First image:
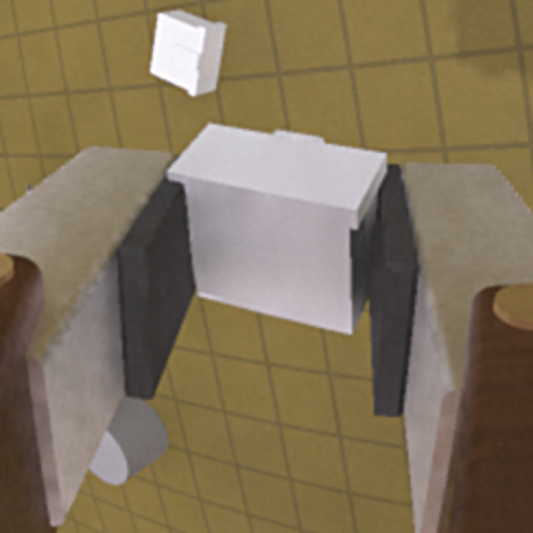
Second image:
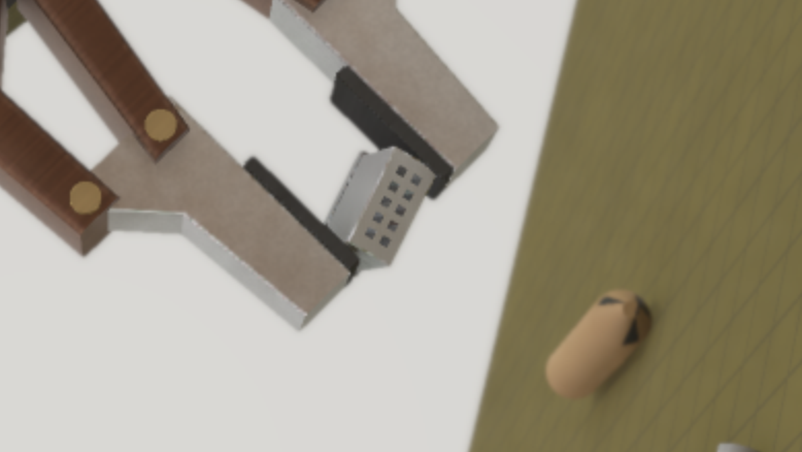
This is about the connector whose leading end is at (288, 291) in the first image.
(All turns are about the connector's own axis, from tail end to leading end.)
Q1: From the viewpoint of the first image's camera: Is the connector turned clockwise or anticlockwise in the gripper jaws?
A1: Clockwise

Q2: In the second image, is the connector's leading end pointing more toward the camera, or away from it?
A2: Toward

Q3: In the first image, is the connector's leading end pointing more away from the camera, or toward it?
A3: Away
